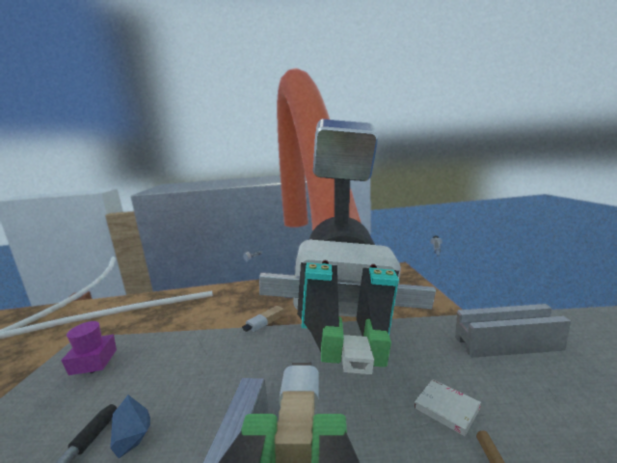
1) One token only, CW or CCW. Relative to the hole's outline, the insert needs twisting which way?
CW
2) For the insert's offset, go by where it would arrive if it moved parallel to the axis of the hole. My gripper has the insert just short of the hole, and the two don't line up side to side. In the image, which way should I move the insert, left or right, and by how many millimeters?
Right, 25.9 mm
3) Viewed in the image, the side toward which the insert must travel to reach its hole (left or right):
Right
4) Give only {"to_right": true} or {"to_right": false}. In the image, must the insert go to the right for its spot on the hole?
{"to_right": true}
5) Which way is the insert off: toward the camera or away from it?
Toward the camera, 5.5 mm.
